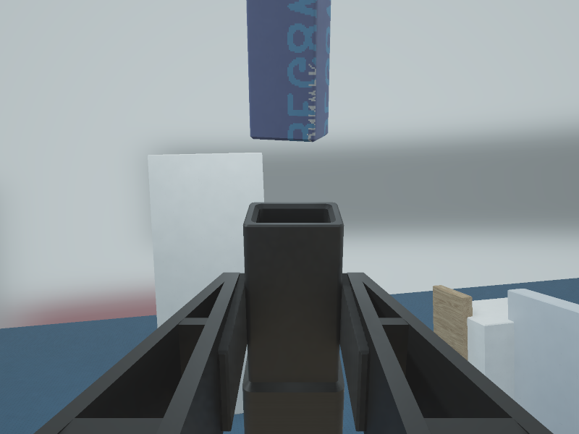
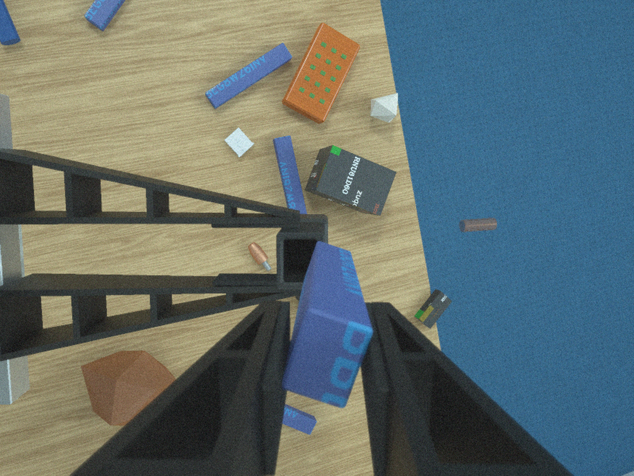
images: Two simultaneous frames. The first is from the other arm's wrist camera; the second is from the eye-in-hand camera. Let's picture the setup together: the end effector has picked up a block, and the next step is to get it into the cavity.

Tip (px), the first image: (290, 137)
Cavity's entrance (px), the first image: (293, 212)
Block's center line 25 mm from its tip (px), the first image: (289, 26)
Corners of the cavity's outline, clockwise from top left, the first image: (259, 204), (327, 204), (331, 221), (255, 221)
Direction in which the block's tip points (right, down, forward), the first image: [0.00, 0.95, 0.31]
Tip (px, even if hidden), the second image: (327, 267)
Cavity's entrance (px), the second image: (300, 261)
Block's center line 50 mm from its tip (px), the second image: (326, 304)
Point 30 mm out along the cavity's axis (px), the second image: (295, 277)
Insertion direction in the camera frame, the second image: [0.01, -0.14, 0.99]
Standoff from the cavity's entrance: 16 mm
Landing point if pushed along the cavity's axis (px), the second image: (327, 259)
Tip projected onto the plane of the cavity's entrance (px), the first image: (290, 200)
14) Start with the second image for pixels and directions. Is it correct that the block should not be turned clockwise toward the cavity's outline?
Yes
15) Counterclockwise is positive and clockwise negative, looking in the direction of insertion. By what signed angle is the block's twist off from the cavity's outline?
-18°
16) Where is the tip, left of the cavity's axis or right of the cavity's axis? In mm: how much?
Right, 10 mm
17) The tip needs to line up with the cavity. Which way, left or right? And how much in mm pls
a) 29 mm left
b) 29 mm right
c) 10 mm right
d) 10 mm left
d
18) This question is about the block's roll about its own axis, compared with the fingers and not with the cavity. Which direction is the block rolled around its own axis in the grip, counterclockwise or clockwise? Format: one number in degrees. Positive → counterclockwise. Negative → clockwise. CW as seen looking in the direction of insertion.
-18
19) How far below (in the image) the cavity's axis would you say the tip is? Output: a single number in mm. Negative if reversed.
-1
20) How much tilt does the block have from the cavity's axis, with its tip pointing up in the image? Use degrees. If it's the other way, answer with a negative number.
0
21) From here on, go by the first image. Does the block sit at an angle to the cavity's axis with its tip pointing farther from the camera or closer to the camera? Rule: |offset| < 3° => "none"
none
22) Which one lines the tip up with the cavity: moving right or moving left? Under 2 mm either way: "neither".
neither
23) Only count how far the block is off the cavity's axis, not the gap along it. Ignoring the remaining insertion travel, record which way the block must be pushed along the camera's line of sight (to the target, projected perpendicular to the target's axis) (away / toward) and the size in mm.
Toward, 10 mm
